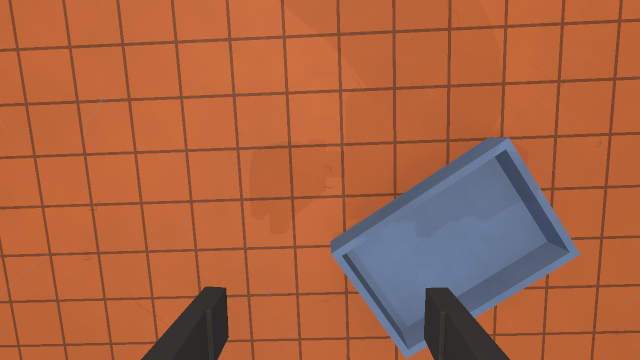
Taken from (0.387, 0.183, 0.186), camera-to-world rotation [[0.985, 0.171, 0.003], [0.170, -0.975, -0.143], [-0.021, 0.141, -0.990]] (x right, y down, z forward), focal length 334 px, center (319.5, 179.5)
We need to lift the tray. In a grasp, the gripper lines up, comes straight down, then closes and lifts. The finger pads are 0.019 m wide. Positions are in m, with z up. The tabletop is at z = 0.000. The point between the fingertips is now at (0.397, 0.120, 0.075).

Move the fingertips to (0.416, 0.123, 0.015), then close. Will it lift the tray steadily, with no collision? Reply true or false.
true

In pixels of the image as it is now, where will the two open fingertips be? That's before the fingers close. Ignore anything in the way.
(295, 254) and (427, 254)

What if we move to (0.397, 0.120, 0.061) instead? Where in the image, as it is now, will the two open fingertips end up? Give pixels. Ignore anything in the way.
(238, 294) and (413, 295)

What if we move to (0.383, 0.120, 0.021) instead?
(231, 251) and (366, 251)

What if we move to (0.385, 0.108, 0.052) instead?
(210, 305) and (373, 306)
